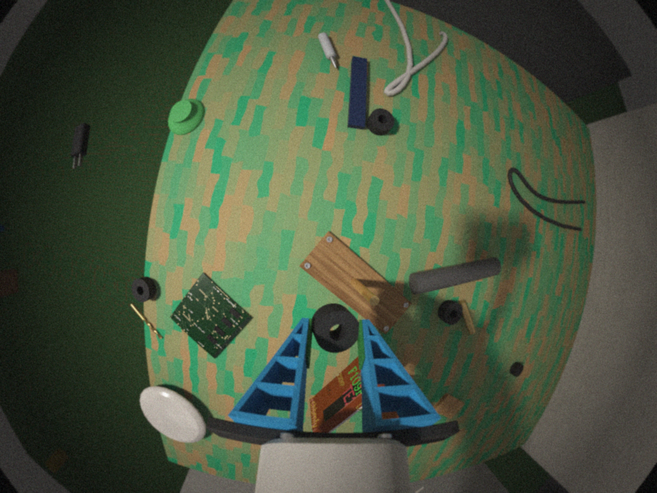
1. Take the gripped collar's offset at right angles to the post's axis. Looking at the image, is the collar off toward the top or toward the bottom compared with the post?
It's off toward the bottom of the image.
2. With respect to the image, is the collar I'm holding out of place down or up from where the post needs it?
down
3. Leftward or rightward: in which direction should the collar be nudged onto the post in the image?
Rightward
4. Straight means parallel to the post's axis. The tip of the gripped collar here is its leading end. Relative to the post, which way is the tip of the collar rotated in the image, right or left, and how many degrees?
Left, 7 degrees
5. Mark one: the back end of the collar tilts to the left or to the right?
right
